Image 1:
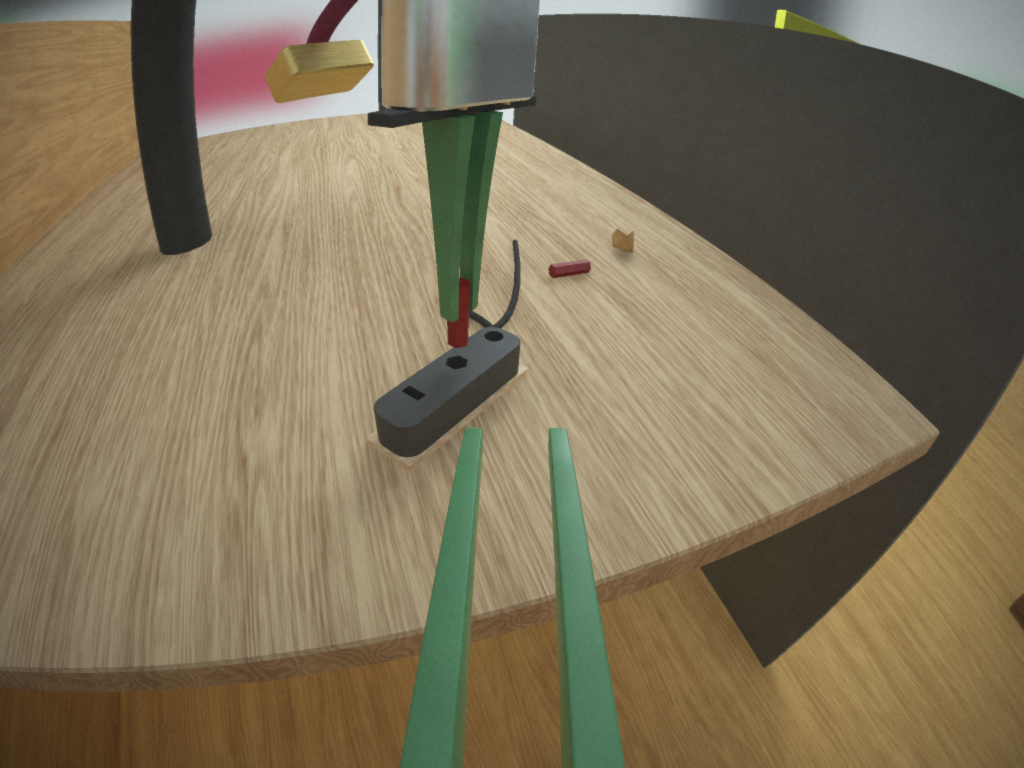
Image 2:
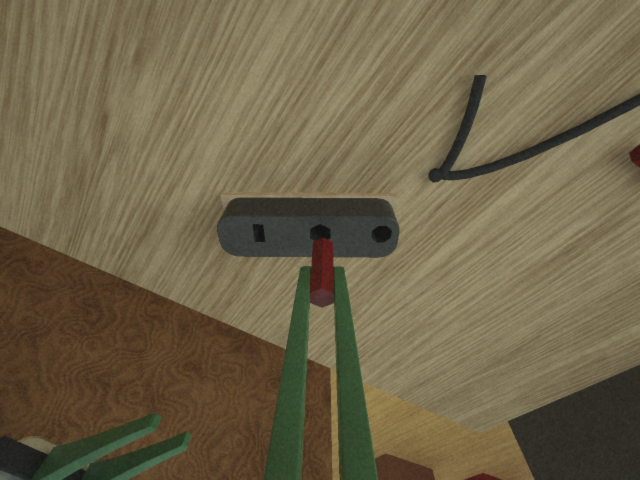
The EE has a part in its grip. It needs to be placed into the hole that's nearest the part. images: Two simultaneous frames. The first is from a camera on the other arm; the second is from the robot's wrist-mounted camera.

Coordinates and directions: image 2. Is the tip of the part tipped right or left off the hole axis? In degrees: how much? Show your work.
Tip at (322, 246)
30 mm back along its center line: (322, 281)
If it were straight, that would be at (322, 280)
The difference has a component of 0.5 px left
At about 1.87 px/mm, that's 0.5 / 1.87 = 0.3 mm
Its tail end leans asin(0.3 / 30) = 1° that way, so its tip points right
Answer: 1° right
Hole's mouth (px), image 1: (456, 362)
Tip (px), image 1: (457, 342)
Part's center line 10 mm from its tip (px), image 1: (458, 328)
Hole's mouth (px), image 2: (320, 233)
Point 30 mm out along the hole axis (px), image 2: (319, 263)
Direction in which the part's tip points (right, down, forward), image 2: [0.02, -0.60, 0.80]
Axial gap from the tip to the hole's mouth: 14.6 mm
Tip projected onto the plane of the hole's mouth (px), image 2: (322, 233)
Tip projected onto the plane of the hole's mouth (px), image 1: (458, 360)
